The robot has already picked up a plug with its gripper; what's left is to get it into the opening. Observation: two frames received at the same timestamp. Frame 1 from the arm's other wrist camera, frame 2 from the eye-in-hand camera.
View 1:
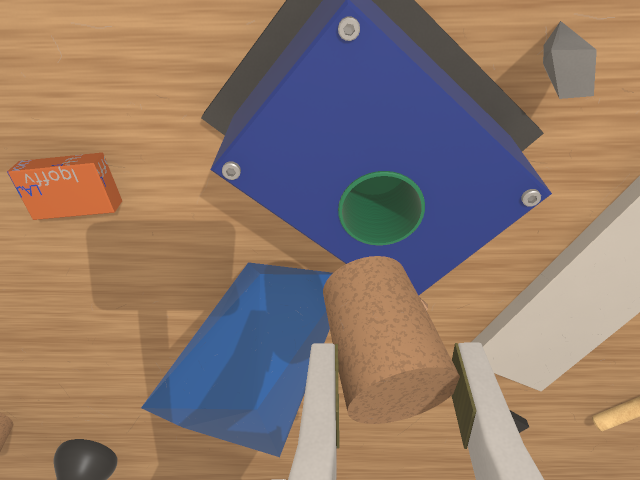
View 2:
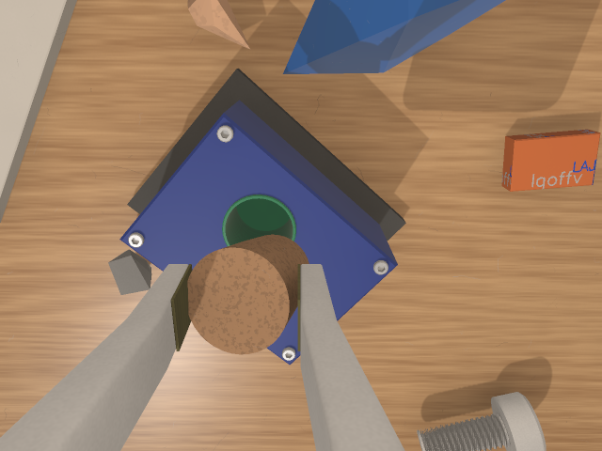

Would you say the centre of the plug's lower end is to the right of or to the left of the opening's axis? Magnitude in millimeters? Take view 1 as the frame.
Left, 8.4 mm
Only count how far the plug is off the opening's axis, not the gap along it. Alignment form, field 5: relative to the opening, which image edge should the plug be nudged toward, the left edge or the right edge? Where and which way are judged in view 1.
Right edge
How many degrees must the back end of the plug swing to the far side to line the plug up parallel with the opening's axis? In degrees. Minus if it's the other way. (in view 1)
-14
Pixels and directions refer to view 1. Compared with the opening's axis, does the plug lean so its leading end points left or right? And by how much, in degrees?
Left, 12°
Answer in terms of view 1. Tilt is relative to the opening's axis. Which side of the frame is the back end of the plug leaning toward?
Right
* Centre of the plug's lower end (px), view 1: (364, 284)
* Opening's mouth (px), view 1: (381, 211)
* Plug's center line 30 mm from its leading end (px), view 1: (396, 376)
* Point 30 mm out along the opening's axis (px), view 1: (389, 263)
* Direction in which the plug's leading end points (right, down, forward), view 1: [-0.22, -0.72, 0.65]
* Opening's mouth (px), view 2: (259, 230)
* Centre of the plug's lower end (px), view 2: (274, 270)
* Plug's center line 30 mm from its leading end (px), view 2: (243, 295)
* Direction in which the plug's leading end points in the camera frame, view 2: [0.23, -0.13, 0.96]
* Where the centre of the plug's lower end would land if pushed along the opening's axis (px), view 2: (279, 229)
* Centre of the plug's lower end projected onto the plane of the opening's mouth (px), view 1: (358, 213)
